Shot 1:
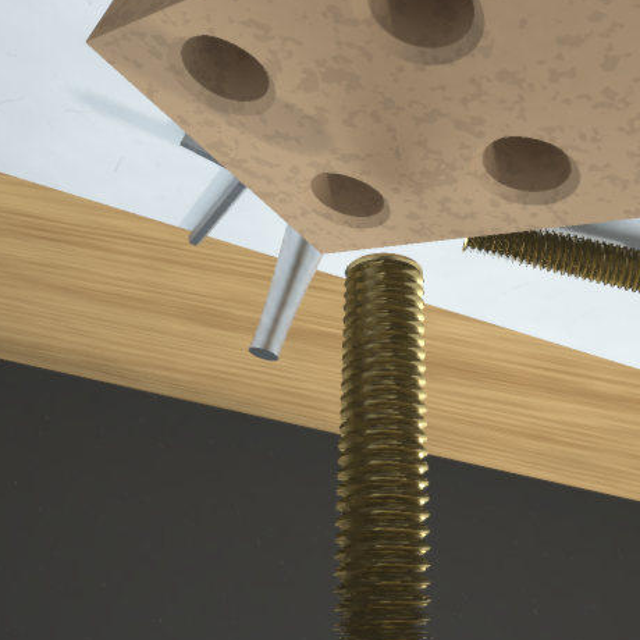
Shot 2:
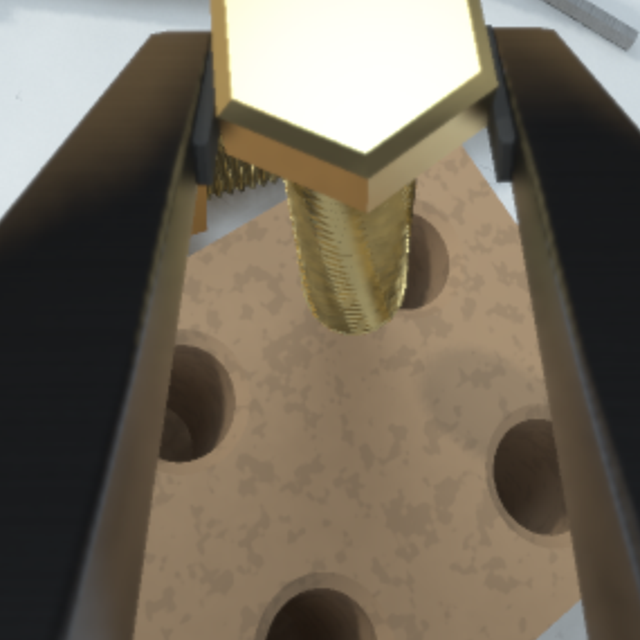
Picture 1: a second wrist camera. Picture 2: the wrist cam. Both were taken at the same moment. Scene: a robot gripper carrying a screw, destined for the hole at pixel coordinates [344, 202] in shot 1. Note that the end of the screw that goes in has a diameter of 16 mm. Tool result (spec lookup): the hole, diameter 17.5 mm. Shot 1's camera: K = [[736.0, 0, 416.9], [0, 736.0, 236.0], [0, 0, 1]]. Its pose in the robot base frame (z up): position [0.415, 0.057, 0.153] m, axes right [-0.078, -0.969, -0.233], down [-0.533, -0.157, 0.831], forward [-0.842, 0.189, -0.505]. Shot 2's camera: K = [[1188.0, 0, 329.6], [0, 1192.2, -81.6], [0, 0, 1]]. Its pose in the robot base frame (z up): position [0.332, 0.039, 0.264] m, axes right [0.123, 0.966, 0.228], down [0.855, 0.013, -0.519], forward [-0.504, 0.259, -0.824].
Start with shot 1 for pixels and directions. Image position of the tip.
(384, 270)
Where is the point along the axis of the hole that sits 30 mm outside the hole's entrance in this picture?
(304, 318)
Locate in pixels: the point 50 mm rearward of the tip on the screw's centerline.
(382, 539)
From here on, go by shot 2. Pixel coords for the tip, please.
(353, 284)
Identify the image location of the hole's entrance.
(405, 255)
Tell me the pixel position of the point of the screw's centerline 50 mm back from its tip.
(350, 168)
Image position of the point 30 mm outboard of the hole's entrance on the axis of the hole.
(459, 199)
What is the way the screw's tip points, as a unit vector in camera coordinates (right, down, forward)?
[0.02, 0.53, 0.85]
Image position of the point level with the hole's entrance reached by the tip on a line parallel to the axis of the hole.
(323, 317)
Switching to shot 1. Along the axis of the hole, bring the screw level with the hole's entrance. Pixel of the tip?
(409, 188)
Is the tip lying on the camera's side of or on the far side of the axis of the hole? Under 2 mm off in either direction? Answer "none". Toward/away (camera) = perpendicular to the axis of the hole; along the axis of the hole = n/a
Camera's side
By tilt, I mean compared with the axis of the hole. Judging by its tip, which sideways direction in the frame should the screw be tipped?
Right
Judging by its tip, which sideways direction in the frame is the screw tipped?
Left
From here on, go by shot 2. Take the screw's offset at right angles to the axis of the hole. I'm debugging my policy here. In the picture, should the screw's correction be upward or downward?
Upward
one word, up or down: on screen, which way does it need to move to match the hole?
up
